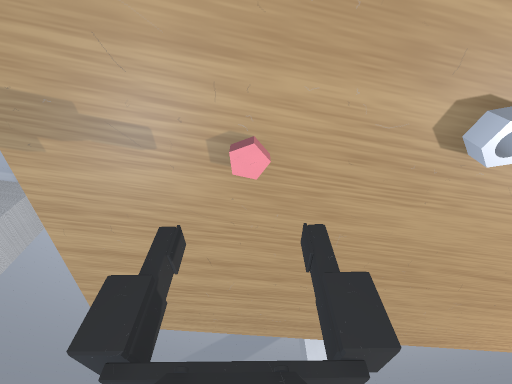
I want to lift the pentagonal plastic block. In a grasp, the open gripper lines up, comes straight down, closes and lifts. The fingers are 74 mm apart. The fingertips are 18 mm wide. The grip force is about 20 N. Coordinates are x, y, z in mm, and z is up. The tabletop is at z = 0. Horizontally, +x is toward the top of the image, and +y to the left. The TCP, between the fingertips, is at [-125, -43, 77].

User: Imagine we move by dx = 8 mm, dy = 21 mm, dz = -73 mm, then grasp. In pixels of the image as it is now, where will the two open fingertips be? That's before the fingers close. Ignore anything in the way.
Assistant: [177, 162] and [264, 160]

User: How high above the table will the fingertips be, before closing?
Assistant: 4 mm

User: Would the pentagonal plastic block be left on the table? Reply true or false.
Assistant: true
